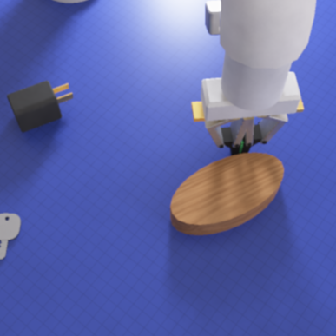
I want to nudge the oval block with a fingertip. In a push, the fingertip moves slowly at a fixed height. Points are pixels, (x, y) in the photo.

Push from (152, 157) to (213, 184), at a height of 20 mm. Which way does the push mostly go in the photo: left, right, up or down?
right

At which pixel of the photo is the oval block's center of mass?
(226, 193)

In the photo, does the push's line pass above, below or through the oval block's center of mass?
Through it

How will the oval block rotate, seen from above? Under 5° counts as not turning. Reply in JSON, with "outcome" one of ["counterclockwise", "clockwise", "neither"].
{"outcome": "neither"}
